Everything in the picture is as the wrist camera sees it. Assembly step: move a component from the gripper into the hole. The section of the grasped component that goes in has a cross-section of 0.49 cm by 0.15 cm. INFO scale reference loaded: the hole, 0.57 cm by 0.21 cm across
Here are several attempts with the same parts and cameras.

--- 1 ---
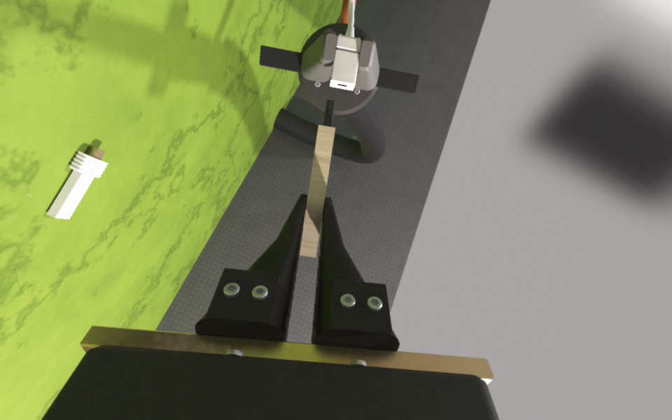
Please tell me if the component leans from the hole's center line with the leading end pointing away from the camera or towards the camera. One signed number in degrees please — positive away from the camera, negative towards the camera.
0.0

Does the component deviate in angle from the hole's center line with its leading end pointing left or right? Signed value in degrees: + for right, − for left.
0.0

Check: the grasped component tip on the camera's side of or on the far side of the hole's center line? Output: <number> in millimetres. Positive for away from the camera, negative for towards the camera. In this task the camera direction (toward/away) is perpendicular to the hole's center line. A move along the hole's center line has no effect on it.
-2.8
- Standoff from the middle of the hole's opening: 9.7 mm

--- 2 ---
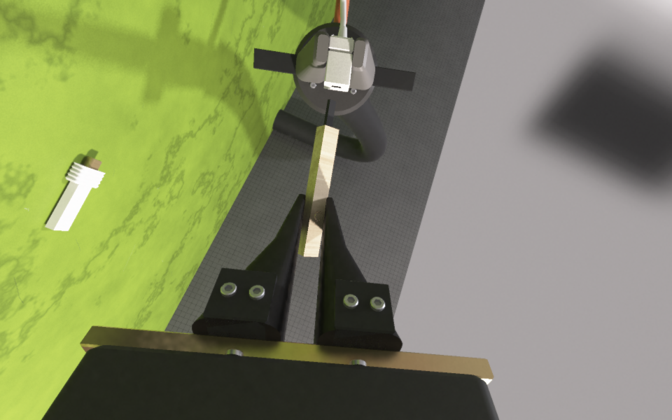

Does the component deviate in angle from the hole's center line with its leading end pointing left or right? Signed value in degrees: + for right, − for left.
2.7

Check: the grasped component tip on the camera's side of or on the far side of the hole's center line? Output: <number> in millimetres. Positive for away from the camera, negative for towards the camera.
-0.1
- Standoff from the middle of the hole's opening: 7.2 mm

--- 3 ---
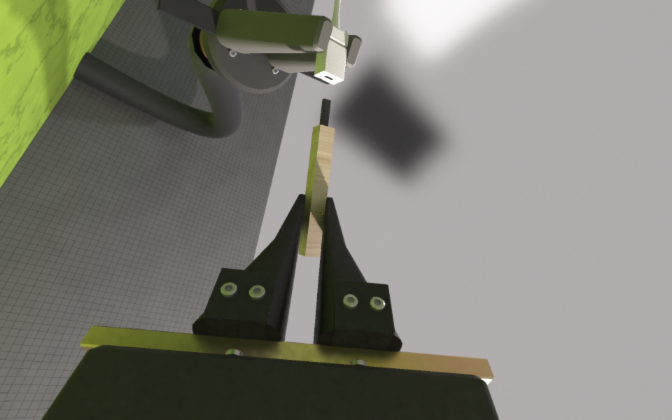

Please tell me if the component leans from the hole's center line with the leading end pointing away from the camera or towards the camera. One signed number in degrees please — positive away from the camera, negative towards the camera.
0.0

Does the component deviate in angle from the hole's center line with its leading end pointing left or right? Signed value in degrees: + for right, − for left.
0.0

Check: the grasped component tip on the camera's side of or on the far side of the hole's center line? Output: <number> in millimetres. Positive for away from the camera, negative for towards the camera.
2.4
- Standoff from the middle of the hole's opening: 10.0 mm

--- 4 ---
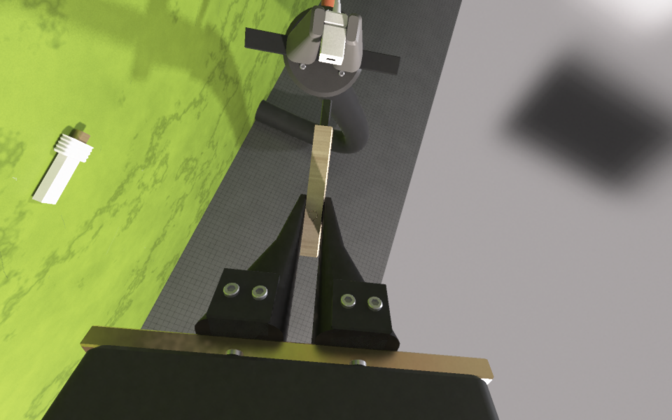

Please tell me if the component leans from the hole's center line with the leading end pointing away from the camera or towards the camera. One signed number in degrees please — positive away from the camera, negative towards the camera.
0.0

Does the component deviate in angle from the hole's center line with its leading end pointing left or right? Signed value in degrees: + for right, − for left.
0.0

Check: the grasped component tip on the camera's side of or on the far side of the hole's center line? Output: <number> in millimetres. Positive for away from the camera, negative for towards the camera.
-10.7
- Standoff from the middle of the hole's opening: 25.6 mm

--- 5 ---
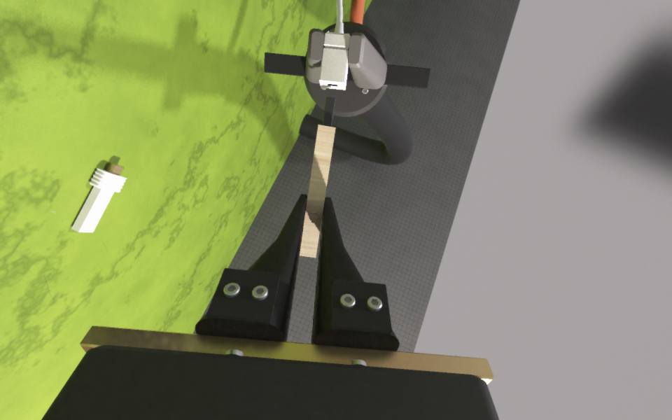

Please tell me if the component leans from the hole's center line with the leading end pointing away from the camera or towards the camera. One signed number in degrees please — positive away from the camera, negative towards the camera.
-6.2

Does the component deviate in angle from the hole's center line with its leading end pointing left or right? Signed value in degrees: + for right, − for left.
1.9

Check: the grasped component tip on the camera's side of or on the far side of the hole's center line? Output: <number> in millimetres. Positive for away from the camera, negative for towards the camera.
0.0
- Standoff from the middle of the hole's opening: 6.2 mm

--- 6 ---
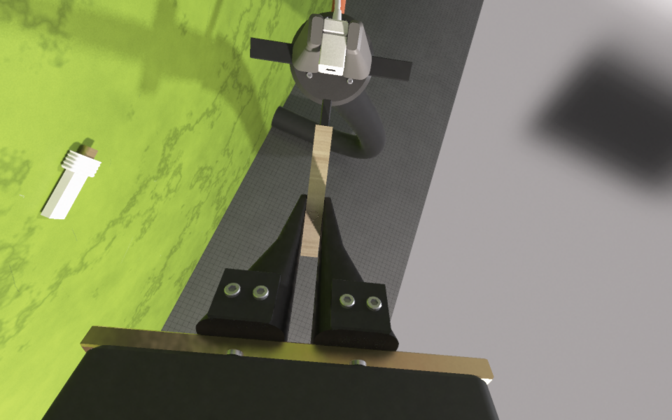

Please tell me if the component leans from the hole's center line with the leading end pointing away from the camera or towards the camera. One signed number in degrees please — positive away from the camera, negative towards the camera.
0.0

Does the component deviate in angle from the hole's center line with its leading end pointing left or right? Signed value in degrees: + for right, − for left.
0.0

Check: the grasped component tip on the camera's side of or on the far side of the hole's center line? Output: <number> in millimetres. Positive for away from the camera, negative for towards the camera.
0.0
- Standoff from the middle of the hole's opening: 15.1 mm

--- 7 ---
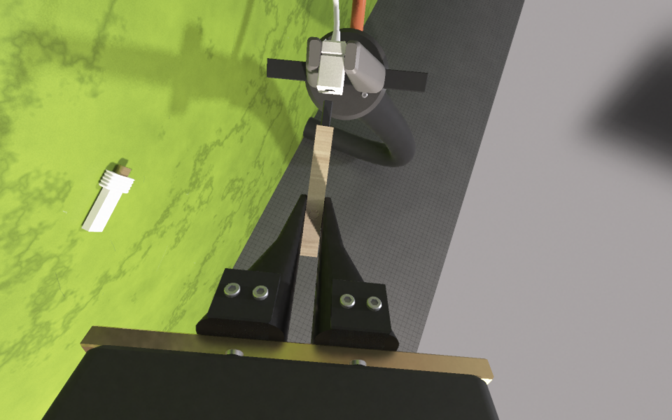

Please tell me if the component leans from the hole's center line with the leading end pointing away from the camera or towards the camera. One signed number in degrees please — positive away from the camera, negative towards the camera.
1.4

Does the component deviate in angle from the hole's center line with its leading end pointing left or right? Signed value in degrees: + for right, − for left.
0.5

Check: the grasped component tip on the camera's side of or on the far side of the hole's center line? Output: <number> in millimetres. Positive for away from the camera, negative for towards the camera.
0.2
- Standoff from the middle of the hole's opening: 5.4 mm

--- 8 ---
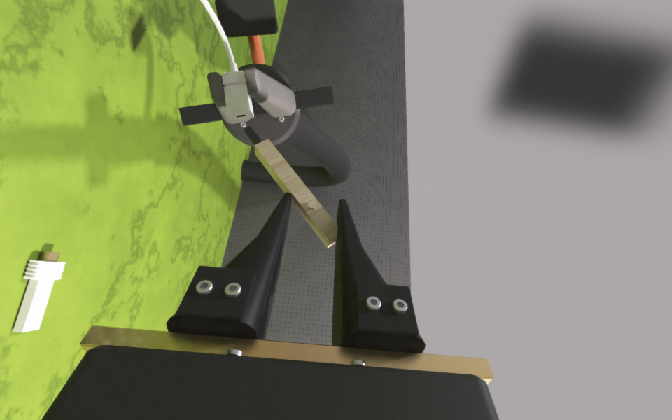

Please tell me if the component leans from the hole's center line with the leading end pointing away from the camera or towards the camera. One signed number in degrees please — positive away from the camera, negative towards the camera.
16.7

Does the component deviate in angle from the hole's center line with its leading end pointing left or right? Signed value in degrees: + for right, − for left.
-24.4

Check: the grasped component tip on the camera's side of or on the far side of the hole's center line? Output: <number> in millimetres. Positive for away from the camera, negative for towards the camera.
0.9
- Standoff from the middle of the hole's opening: 6.8 mm
